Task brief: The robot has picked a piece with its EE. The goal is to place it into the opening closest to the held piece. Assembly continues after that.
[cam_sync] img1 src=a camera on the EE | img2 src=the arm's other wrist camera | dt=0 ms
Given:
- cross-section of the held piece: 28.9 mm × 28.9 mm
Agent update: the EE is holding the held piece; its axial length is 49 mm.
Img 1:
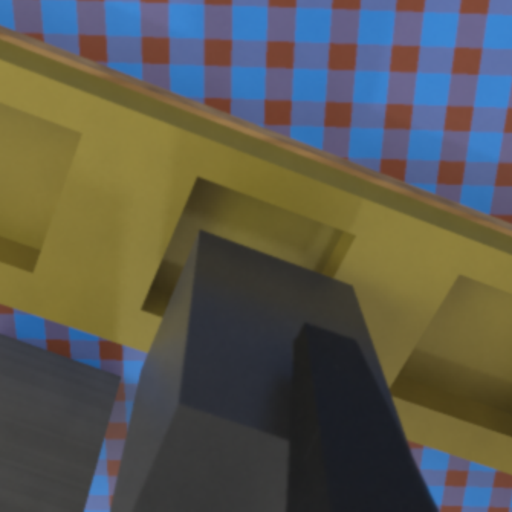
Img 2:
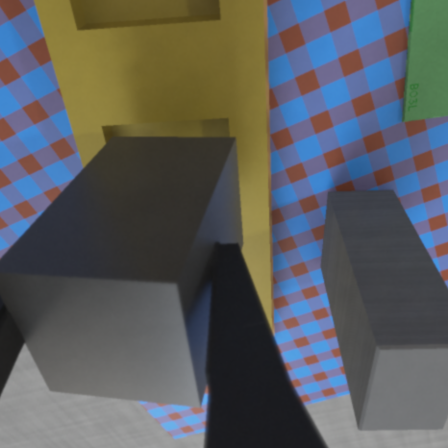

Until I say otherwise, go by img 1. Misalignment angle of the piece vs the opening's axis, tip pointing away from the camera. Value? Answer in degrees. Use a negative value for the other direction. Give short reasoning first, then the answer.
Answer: If it were straight, the piece would be seen about 38° from end-on
It's seen about 29° from end-on
Its back end leans 38 - 29 = 9° nearer to the camera, so its tip points further from the camera
Answer: 9
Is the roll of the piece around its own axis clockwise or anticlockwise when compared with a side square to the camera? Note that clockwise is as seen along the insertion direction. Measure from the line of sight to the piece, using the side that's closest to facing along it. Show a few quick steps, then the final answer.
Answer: Across its tip, its midline runs from x=169, y=301 to x=320, y=354
Square to the camera, that would run from x=164, y=331 to x=326, y=324
So it's rolled about 24° clockwise
Answer: Clockwise
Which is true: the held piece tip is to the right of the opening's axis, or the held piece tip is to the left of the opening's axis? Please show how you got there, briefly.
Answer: Tip at x=246, y=328, opening at x=245, y=273
Gap along the axis ≈ 11.0 mm
Pushed straight in, it lands at x=248, y=291
Its miss has a component of 3.4 px to the right
Scale that way ≈ 5.23 px/mm
Offset = 3.4 / 5.23 = 0.7 mm
Answer: Right
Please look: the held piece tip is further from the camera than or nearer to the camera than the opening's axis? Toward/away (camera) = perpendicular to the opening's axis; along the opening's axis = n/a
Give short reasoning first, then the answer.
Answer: Img 1: tip at x=246, y=328, opening at x=245, y=273
Img 2: tip at x=181, y=192, opening at x=174, y=179
Let g be the gap along the axis, d the offset away from img 1's camera, and s the offset to the right in img 1
s ≈ 0.7 mm
In img 1 it looks 9.4 mm out along the axis: 0.56 g + 0.83 d = 9.4
In img 2 it looks 2.7 mm out along the axis: 0.48 g - 0.56 d - 0.68 s = 2.7
Solving: g = 11.1 mm, d = 3.8 mm
Answer: Further
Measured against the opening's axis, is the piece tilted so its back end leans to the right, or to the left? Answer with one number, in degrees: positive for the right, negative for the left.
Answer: 3
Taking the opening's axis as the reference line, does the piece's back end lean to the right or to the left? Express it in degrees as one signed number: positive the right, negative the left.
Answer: 3
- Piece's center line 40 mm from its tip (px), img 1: x=251, y=493
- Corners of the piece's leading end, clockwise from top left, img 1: x=199, y=229, x=352, y=285, x=289, y=420, x=140, y=370
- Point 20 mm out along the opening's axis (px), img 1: x=241, y=343
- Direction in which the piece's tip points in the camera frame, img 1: [-0.05, -0.22, 0.97]
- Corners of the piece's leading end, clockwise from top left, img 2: x=112, y=136, x=236, y=136, x=243, y=243, x=137, y=238
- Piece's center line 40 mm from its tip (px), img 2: x=123, y=307
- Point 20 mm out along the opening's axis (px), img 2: x=164, y=220
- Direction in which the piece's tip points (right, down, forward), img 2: [0.17, -0.61, 0.77]
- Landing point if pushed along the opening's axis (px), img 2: x=186, y=172
